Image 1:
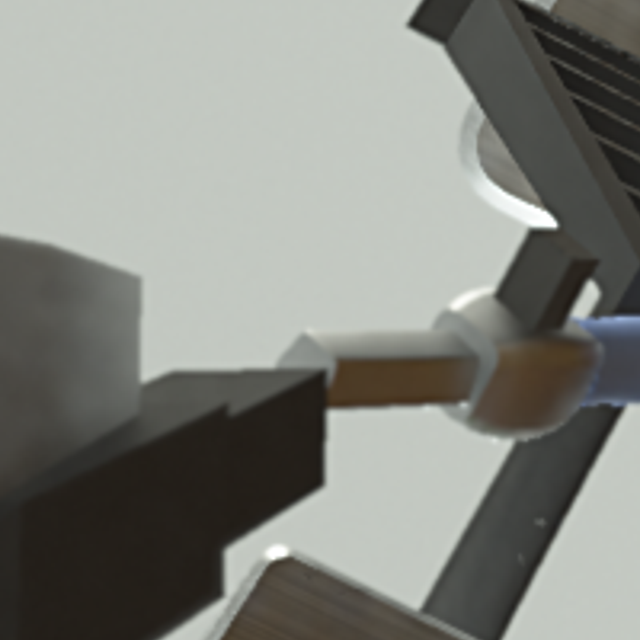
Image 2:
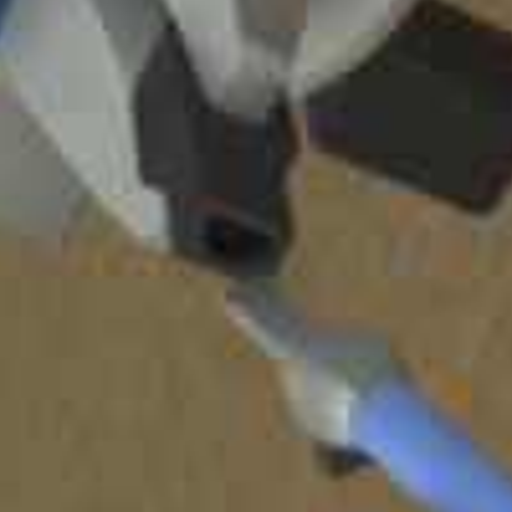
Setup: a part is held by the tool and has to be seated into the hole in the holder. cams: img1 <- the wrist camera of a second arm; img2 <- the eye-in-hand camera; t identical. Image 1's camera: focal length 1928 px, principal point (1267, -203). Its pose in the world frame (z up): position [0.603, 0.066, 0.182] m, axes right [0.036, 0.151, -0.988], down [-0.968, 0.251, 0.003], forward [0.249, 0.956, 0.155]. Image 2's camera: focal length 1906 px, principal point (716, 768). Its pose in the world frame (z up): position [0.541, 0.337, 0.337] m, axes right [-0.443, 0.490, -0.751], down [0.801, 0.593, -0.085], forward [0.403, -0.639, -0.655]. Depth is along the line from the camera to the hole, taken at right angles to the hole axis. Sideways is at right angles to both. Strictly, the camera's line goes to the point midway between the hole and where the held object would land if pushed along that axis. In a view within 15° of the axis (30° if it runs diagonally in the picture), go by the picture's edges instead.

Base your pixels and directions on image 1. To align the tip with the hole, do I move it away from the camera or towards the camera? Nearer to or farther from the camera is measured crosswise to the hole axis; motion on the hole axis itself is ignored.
away
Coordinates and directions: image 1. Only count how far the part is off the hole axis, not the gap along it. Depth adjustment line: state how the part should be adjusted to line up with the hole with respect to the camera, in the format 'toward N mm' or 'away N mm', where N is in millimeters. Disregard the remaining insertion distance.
away 2.7 mm
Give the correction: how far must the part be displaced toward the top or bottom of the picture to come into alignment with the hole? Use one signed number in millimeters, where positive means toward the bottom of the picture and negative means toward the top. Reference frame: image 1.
+1.7 mm
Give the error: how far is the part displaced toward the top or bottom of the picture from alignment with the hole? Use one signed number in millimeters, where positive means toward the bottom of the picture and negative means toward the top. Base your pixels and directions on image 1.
-1.7 mm
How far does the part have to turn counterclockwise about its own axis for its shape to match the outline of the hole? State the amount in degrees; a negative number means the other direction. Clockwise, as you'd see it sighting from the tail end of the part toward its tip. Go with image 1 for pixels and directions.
-29
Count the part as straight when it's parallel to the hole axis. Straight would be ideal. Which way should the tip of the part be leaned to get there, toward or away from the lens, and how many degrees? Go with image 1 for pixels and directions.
Toward the lens, 18°
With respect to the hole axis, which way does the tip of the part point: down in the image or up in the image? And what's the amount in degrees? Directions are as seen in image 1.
up, 21°
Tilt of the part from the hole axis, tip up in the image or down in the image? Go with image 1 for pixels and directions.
up
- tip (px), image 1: (308, 366)
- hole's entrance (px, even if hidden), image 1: (249, 428)
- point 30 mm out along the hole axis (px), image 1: (454, 321)
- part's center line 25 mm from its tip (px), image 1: (598, 361)
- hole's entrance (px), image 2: (235, 244)
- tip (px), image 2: (243, 296)
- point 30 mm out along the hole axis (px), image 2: (270, 439)
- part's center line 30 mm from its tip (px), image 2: (440, 466)
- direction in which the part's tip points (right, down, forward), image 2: [-0.67, -0.59, 0.45]
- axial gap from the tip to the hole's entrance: 3.7 mm
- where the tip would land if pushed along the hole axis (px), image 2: (239, 274)
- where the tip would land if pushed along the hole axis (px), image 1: (278, 381)
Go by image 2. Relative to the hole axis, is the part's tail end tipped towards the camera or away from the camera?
away
